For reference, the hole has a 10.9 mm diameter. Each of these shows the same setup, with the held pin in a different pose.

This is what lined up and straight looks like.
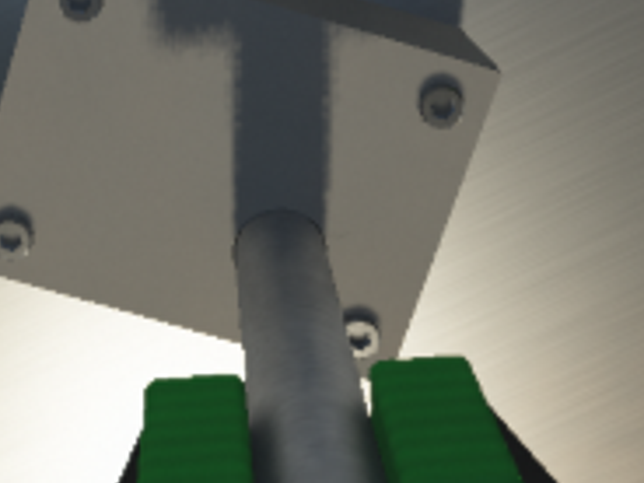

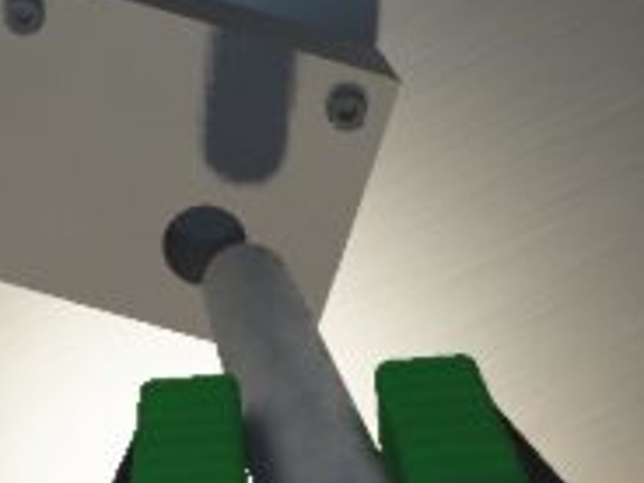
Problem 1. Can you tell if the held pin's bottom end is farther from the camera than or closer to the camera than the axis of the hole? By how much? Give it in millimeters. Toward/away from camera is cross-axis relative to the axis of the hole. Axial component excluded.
0.3 mm closer
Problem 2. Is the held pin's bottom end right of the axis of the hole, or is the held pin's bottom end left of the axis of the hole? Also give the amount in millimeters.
4.7 mm right
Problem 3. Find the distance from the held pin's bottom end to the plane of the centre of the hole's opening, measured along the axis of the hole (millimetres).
14.1

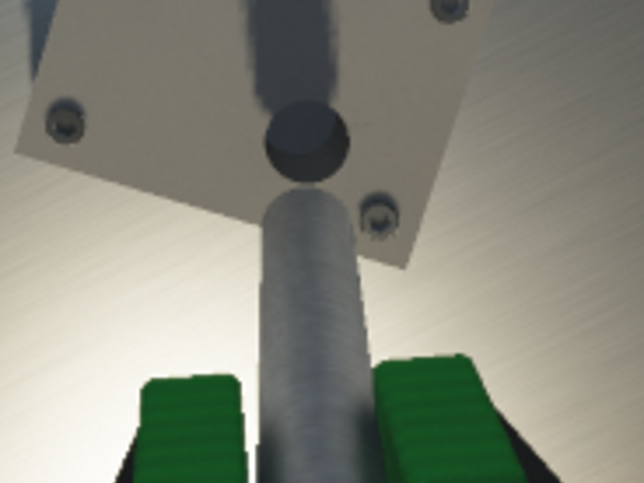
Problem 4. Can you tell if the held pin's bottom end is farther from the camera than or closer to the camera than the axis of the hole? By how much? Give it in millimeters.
5.3 mm farther
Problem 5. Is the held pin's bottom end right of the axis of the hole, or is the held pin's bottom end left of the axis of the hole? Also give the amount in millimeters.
3.5 mm left
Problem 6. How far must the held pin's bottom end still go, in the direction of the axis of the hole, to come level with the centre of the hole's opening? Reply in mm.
Unclear from nearly end-on: probably 8 to 24 mm. A look from the side would help.
